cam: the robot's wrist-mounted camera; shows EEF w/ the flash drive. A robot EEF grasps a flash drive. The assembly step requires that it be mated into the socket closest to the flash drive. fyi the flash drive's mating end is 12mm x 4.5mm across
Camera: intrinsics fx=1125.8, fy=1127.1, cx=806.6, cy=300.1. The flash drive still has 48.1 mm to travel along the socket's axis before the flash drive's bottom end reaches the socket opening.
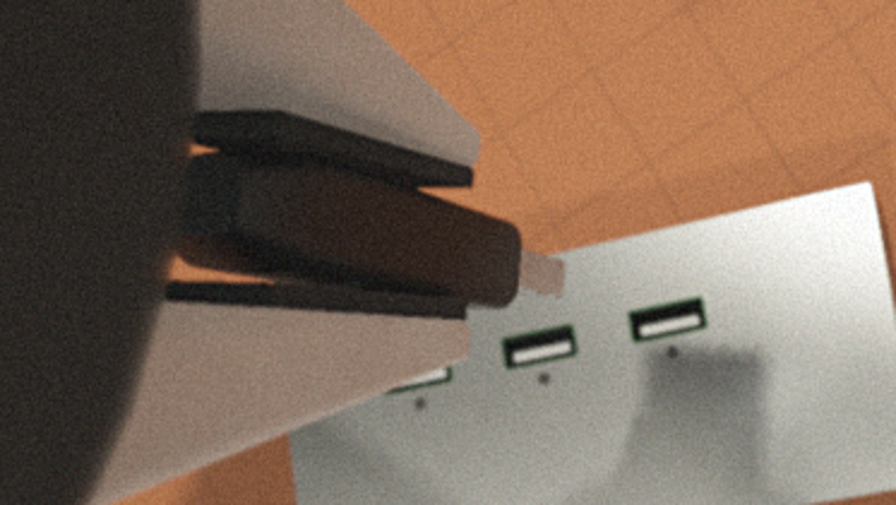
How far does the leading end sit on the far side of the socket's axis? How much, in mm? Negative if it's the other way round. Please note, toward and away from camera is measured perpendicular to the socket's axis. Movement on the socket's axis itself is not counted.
+3.4

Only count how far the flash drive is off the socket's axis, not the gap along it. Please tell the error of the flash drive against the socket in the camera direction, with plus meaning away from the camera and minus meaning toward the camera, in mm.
+3.4 mm

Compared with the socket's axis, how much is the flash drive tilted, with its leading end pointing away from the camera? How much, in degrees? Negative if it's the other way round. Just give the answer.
-4.2

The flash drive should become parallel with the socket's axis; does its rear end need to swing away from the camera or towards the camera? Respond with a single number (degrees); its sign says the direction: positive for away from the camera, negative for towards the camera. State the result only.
-4.2

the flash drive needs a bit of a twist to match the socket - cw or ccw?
ccw

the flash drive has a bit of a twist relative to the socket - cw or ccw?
cw

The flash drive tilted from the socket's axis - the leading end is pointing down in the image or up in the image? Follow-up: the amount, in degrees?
0.1° down

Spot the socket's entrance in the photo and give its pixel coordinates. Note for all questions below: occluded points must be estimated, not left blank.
[667, 319]

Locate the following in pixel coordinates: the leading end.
[519, 278]

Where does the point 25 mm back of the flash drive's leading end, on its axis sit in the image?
[392, 246]

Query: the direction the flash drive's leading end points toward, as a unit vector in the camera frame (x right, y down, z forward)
[0.25, 0.11, 0.96]

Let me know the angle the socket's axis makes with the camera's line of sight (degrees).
18.0

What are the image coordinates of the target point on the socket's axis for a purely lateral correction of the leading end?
[544, 290]

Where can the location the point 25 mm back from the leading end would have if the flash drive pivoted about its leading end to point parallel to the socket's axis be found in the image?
[408, 251]

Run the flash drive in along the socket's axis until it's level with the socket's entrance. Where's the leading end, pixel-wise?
[648, 311]
